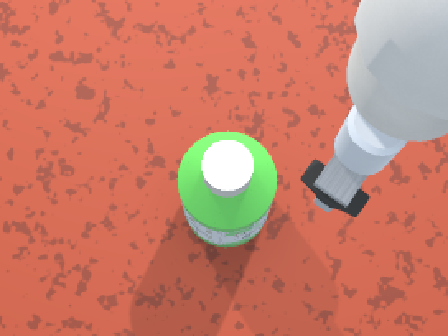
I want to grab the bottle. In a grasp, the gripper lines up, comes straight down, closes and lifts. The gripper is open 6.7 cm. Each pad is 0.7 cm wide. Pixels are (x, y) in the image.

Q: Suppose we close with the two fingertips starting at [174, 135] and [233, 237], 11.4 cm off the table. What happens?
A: It slips out as the fingers close.
